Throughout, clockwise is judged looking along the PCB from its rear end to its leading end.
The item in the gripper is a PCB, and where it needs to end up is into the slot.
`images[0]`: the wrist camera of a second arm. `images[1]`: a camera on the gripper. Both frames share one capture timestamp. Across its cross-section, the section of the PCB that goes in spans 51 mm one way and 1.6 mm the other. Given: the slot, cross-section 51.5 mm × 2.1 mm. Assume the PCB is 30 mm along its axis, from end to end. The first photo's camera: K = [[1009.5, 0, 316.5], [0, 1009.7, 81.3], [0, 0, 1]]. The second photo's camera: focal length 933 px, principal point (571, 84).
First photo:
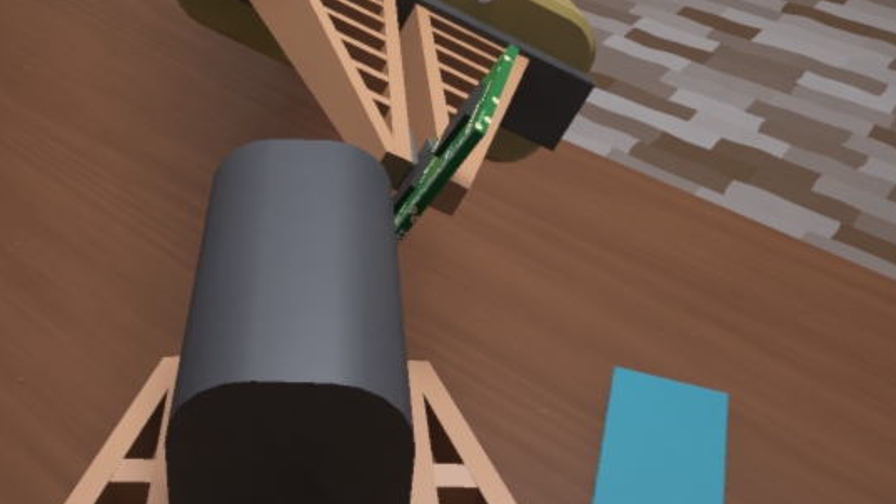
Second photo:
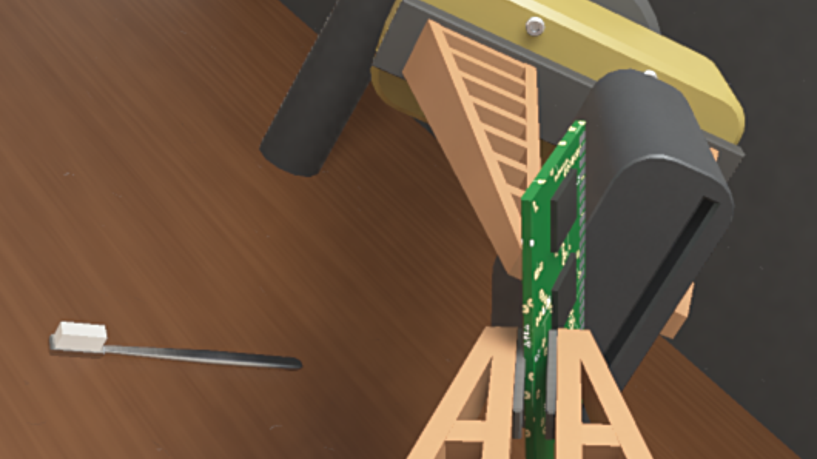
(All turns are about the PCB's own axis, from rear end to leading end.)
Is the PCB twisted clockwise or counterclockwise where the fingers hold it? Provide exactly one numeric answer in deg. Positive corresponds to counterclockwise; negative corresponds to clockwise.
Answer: +3

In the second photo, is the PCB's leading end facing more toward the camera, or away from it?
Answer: Away

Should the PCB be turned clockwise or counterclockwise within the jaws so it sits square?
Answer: Clockwise
